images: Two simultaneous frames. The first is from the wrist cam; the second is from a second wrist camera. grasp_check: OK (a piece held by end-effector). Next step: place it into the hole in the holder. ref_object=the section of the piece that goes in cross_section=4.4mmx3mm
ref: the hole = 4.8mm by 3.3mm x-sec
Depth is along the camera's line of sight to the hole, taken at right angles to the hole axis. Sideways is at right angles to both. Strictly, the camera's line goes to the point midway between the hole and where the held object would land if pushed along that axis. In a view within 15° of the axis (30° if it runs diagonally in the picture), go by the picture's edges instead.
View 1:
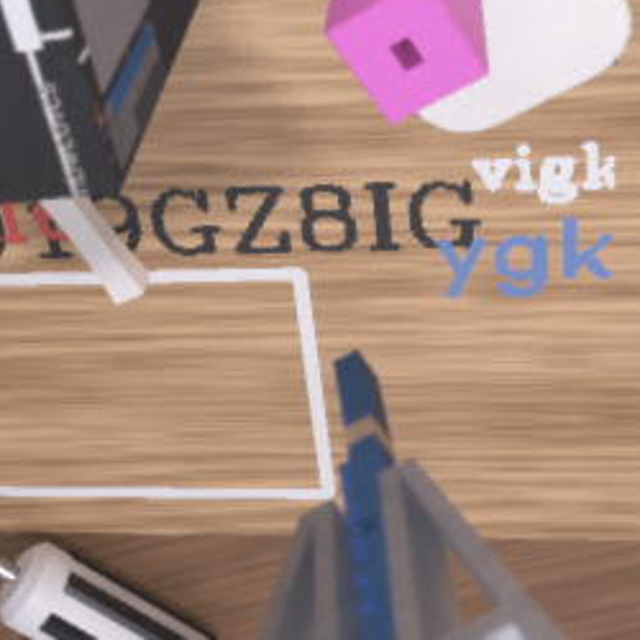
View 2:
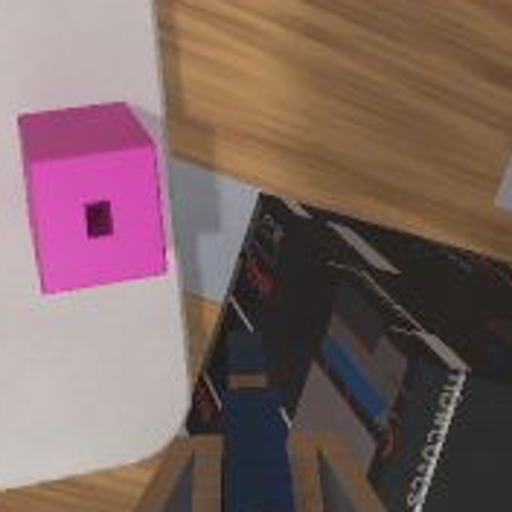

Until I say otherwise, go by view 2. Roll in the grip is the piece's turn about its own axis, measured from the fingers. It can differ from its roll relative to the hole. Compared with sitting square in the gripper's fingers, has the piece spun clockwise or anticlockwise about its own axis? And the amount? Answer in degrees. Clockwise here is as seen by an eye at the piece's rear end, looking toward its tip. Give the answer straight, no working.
0°
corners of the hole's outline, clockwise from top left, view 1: [388, 47], [407, 37], [424, 62], [405, 72]
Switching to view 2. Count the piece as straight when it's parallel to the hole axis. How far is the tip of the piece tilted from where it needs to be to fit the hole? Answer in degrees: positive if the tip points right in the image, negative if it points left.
+10°
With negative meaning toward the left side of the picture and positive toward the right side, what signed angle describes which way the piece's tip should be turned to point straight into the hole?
-10°
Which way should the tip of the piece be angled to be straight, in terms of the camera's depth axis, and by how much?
Toward the camera, 5°
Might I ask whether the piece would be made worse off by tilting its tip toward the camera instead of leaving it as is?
No
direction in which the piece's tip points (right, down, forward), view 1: [-0.07, -0.39, 0.92]
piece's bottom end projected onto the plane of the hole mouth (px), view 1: [376, 90]
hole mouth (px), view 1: [406, 55]
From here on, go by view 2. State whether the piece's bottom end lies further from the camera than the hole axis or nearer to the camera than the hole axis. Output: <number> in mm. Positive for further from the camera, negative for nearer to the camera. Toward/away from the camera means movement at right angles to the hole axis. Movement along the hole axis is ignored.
-0.3
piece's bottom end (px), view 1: [355, 368]
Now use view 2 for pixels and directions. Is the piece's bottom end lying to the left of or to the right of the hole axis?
right
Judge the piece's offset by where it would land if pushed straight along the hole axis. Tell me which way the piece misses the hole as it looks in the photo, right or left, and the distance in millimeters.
Right, 7.5 millimeters
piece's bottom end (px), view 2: [244, 353]
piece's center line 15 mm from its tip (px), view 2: [250, 428]
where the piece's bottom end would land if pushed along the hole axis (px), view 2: [147, 191]
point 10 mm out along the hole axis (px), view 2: [107, 240]
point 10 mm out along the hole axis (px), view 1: [405, 88]
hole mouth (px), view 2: [99, 219]
